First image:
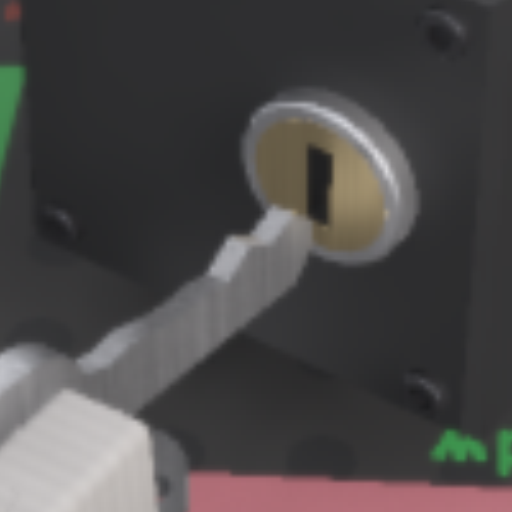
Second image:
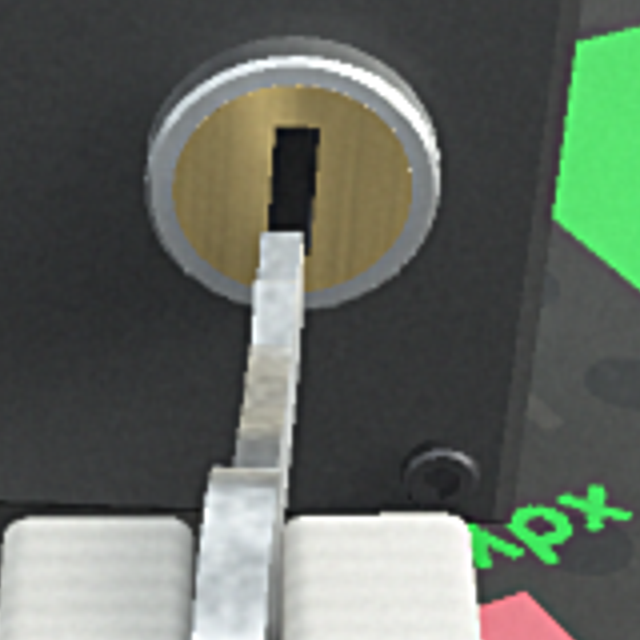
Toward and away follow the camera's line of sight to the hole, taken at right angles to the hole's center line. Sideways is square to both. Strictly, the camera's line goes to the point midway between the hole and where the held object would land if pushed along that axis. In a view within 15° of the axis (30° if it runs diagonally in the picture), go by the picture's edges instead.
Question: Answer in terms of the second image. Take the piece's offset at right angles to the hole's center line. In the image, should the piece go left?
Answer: No
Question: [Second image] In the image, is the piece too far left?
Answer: Yes
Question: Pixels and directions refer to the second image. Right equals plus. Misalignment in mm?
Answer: -0.7 mm
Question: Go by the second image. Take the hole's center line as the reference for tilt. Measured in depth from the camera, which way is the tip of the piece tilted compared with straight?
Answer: Away from the camera
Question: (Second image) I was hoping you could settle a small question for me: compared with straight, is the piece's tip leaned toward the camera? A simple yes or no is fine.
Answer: No
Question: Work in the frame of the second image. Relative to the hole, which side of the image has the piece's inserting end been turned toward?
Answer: Right
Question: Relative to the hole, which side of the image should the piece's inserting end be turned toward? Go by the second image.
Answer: Left
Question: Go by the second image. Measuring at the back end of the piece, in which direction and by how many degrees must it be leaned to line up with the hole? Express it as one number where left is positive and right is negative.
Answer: -4.1°
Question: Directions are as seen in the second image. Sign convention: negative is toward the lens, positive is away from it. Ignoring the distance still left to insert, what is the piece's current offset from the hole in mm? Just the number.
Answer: 3.8
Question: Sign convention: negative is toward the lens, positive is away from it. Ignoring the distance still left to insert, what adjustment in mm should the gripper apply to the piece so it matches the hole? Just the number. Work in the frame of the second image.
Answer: -3.8
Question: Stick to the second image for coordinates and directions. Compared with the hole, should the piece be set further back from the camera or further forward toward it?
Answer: Further forward
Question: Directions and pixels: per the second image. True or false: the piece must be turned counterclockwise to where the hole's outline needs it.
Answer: False
